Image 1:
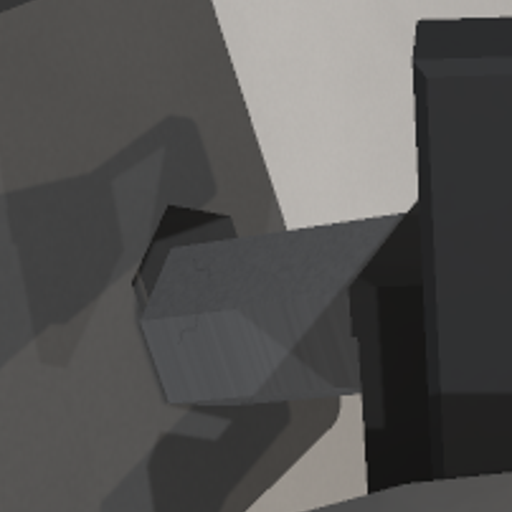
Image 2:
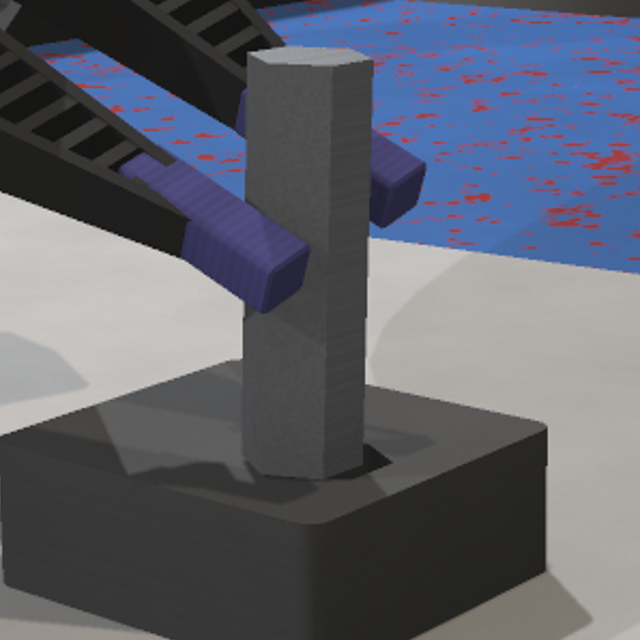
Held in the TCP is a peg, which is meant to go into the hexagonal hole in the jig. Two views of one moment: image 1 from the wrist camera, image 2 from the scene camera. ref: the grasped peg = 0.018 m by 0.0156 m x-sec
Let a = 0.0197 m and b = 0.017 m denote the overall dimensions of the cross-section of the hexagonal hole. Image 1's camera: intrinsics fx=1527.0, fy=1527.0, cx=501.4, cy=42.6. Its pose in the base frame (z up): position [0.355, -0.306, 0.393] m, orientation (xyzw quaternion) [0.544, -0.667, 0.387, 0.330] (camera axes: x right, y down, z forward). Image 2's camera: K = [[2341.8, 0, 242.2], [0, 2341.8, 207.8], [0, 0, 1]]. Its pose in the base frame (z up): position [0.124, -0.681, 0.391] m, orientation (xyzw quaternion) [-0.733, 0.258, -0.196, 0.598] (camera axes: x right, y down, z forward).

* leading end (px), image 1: [199, 327]
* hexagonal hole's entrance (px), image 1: [197, 291]
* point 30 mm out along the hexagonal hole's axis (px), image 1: [439, 266]
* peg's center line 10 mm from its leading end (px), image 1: [277, 318]
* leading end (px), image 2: [301, 459]
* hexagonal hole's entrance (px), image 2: [326, 460]
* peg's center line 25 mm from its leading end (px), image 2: [305, 293]
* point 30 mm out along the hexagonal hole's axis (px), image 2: [323, 260]
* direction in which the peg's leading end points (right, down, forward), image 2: [-0.01, 0.97, 0.22]
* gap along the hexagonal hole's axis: 0 mm
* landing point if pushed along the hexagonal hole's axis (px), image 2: [301, 462]
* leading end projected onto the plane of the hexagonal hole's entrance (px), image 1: [195, 328]
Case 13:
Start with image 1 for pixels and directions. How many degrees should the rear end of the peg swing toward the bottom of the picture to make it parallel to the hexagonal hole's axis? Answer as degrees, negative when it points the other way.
1.4
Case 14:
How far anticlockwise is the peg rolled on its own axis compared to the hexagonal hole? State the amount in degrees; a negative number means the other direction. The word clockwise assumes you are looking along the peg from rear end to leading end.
-0.5
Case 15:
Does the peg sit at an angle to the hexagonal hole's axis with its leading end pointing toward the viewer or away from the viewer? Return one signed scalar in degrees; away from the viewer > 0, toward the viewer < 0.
-1.7
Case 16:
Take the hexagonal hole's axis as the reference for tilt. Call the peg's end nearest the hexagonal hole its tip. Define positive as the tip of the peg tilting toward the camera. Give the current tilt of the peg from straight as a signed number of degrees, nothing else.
1.7
